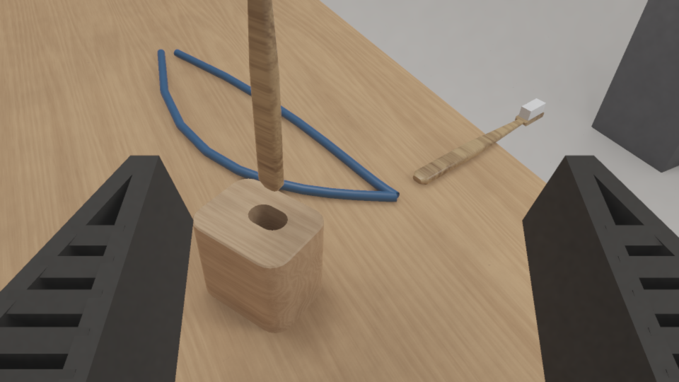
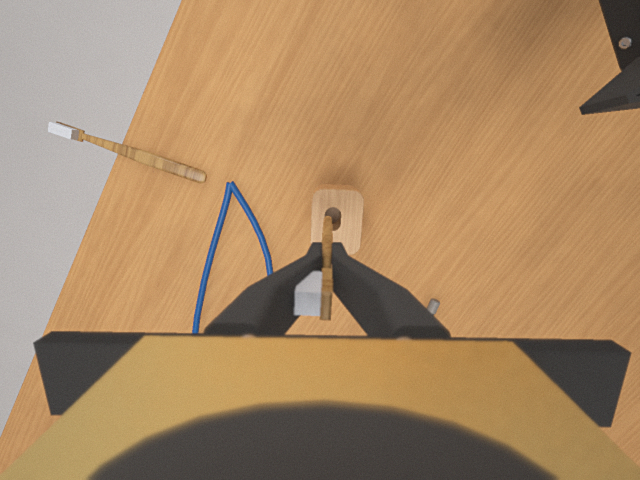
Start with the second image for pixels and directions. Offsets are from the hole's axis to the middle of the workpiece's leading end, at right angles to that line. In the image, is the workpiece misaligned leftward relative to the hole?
Yes
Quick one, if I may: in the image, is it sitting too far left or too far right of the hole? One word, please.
left
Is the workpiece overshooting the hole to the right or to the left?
left
